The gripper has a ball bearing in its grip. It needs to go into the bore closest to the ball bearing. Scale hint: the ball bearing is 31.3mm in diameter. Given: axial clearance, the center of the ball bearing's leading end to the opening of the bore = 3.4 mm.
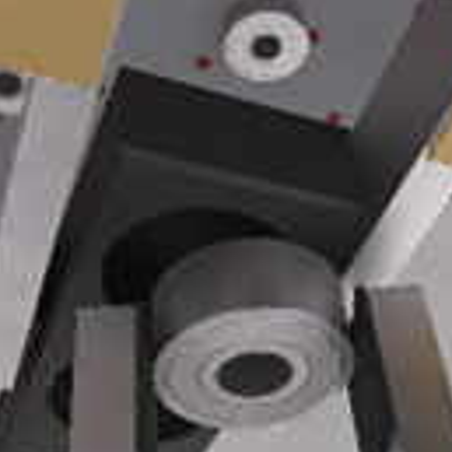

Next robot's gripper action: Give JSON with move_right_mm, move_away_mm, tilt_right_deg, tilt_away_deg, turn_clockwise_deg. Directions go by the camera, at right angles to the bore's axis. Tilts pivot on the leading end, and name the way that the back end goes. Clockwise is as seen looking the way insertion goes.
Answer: {"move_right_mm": -7.4, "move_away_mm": -3.3, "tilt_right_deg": 0, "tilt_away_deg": 0, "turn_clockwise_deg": 0}
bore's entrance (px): (199, 281)
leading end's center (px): (247, 305)
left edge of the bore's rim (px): (102, 288)
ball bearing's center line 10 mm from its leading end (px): (252, 354)
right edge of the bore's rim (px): (296, 272)
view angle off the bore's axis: 48°
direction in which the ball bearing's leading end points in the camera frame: [-0.06, -0.57, 0.82]
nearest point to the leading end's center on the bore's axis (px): (200, 296)
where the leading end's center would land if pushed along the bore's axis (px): (245, 290)
